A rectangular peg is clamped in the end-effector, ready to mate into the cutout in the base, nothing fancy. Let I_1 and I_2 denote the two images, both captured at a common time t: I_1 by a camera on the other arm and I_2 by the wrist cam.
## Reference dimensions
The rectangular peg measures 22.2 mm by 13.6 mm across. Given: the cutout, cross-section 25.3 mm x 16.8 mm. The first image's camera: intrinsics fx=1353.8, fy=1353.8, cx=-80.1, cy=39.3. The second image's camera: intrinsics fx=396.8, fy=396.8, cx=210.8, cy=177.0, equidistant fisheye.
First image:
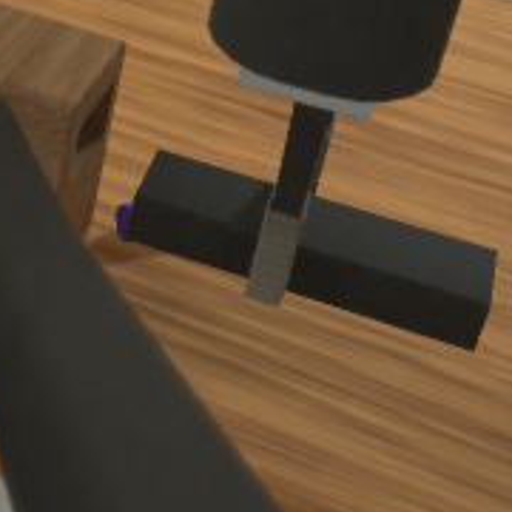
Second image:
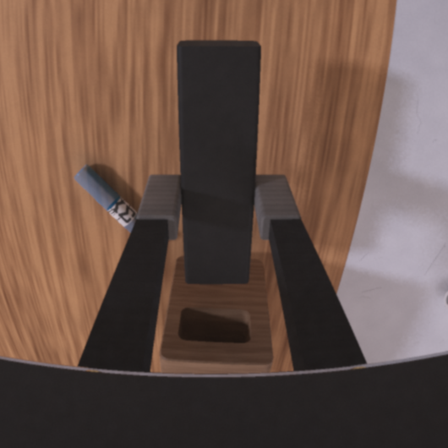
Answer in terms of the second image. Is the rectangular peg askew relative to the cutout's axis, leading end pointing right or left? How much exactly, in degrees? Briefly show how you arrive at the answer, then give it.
Leading end at [216, 271]
50 mm back along its center line: [218, 139]
If it were straight, that would be at [223, 138]
The difference has a component of 5.7 px left
At about 3.38 px/mm, that's 5.7 / 3.38 = 1.7 mm
Its tail end leans asin(1.7 / 50) = 2° that way, so its leading end points right
Final answer: 2 degrees right
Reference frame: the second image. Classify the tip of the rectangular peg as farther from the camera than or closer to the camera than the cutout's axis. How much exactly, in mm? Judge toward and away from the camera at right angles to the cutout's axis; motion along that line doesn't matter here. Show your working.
The second image: leading end at [216, 271], cutout at [215, 324]
The first image: leading end at [142, 193], cutout at [92, 131]
Let g be the gap along the axis, d the offset away from the second image's camera, and s the offset to the right in the second image
s ≈ -0.4 mm
In the second image it looks 19.0 mm out along the axis: 0.68 g + 0.73 d = 19.0
In the first image it looks 15.8 mm out along the axis: 0.98 g + 0.11 d - 0.17 s = 15.8
Solving: g = 14.7 mm, d = 12.4 mm
Final answer: 12.4 mm farther
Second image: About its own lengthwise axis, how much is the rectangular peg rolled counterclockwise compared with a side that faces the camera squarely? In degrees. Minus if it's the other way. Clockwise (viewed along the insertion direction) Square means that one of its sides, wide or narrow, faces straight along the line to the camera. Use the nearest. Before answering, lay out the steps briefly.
Across its leading end, its midline runs from [185, 271] to [247, 271]
Square to the camera, that would run from [185, 271] to [248, 271]
So it's rolled about 1° counterclockwise
Final answer: 1
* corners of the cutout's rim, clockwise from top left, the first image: [115, 78], [104, 135], [68, 187], [79, 127]
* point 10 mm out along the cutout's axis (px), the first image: [132, 145]
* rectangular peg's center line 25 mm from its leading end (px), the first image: [246, 225]
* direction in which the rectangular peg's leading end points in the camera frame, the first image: [-0.91, -0.27, 0.32]
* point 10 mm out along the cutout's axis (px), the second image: [216, 304]
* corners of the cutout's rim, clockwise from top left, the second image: [181, 306], [249, 309], [251, 343], [177, 339]
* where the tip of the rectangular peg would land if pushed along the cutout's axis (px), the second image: [215, 301]
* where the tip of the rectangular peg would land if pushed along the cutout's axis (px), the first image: [85, 173]
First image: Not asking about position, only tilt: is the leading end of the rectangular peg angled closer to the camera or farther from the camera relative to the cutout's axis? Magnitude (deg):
1 degree closer
